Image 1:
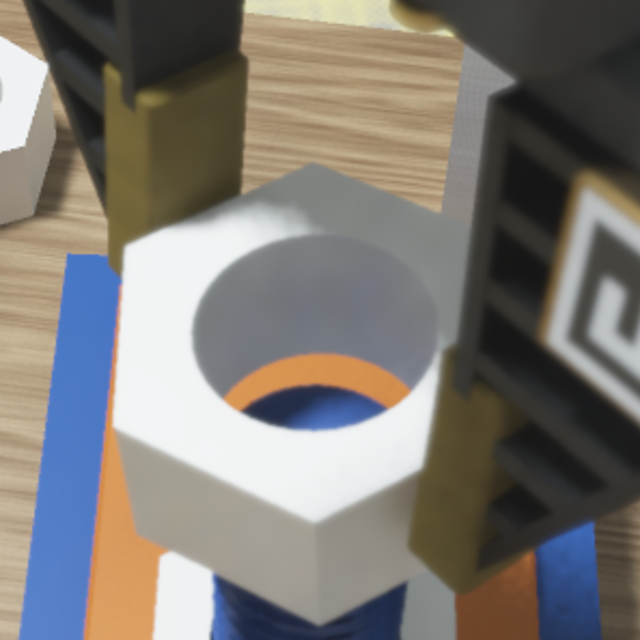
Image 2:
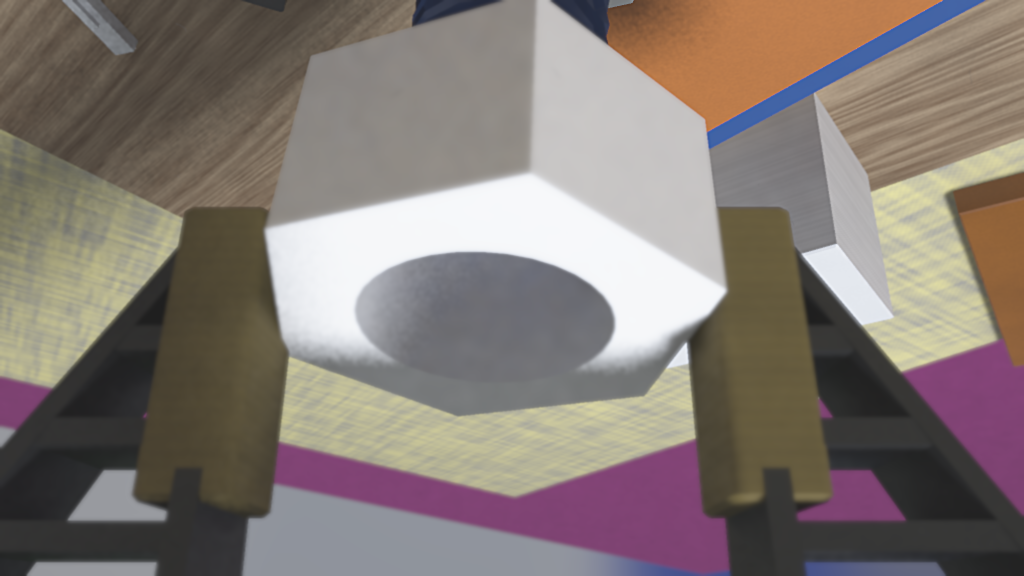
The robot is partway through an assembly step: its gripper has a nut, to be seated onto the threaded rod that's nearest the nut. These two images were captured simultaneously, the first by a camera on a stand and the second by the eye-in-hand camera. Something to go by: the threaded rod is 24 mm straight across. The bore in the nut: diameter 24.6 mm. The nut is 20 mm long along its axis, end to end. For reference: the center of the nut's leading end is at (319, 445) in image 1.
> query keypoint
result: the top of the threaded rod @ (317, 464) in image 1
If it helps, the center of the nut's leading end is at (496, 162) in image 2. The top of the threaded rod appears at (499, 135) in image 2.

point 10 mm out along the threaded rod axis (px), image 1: (321, 411)
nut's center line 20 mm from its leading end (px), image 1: (314, 332)
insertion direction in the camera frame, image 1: [-0.02, 0.55, 0.83]
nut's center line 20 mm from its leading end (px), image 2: (485, 322)
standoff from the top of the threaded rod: 3.7 mm
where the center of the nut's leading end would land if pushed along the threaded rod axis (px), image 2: (499, 135)
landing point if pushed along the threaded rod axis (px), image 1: (317, 464)
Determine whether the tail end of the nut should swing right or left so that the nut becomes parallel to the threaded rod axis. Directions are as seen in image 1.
right
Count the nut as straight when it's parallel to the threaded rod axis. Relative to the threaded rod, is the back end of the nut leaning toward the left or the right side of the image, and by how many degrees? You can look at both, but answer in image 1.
Toward the left side, 4 degrees
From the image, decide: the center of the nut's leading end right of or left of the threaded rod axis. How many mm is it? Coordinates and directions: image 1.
0.0 mm
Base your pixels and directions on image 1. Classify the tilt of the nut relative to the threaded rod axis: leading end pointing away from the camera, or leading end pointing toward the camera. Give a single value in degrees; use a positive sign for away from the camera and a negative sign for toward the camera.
+1
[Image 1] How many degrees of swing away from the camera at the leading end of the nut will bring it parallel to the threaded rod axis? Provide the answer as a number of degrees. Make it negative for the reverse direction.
-1
